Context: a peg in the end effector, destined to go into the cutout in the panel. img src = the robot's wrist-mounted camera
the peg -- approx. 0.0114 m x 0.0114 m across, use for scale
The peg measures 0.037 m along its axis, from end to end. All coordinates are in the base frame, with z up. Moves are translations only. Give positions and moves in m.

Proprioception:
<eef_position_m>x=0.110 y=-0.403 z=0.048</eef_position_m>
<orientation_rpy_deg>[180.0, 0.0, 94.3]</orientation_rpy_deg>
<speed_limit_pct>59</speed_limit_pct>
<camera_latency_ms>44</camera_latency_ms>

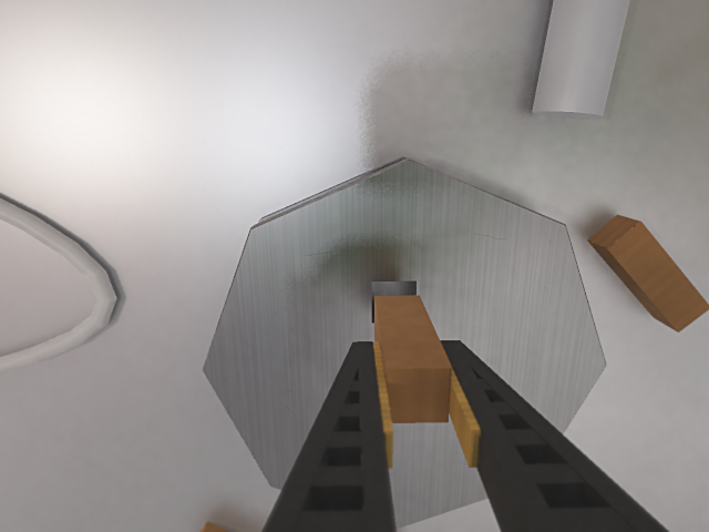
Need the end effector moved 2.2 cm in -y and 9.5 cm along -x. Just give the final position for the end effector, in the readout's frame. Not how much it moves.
x=0.015 y=-0.425 z=0.048
